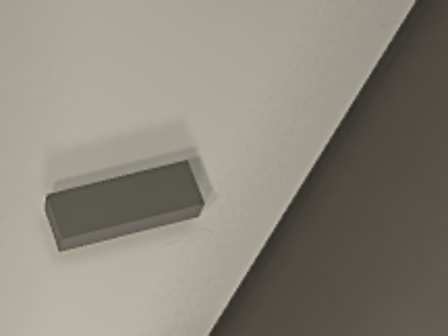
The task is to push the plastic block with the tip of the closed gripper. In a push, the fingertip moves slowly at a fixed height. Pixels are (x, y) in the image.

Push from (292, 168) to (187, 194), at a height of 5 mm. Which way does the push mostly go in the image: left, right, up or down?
left

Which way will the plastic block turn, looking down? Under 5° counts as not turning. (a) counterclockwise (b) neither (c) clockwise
b
